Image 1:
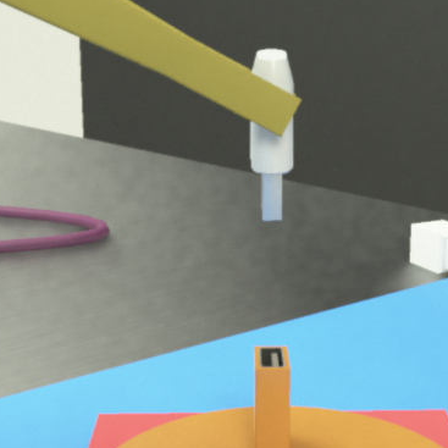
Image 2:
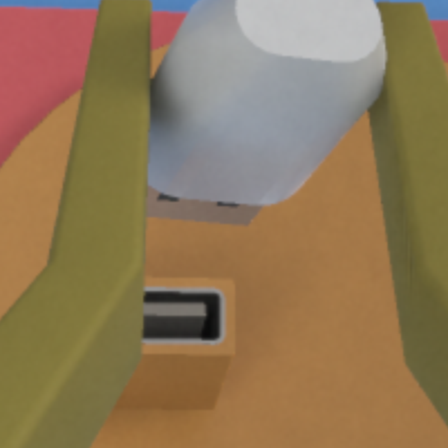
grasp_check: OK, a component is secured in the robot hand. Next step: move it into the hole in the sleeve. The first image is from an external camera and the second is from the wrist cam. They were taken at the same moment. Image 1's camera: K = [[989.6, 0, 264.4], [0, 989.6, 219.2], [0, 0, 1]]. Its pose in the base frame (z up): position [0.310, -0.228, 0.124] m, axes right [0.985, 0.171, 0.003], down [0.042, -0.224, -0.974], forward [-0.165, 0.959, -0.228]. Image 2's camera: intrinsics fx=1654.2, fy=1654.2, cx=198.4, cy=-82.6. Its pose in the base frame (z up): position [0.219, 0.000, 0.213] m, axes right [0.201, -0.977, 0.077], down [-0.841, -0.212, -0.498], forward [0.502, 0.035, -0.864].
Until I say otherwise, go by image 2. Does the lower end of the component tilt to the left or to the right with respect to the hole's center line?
Left

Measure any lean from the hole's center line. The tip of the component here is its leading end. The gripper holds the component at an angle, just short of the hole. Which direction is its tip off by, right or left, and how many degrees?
Left, 9 degrees

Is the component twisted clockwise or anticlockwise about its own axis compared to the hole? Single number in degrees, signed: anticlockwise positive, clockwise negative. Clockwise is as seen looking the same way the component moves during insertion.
-1
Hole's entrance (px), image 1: (271, 357)
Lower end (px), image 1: (271, 211)
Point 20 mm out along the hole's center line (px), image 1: (272, 280)
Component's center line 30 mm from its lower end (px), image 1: (271, 89)
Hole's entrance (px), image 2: (162, 315)
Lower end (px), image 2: (184, 197)
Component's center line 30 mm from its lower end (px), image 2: (277, 62)
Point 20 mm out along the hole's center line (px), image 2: (174, 256)
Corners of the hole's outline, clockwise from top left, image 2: (104, 290), (220, 292), (220, 340), (103, 338)
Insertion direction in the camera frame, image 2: [-0.08, 0.50, 0.86]
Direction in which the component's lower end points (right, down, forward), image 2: [-0.24, 0.48, 0.85]
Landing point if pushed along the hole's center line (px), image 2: (160, 316)
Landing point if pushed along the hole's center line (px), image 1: (270, 357)

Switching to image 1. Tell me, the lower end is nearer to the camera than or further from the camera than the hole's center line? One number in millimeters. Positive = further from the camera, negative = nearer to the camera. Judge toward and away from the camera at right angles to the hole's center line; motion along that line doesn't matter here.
+0.2
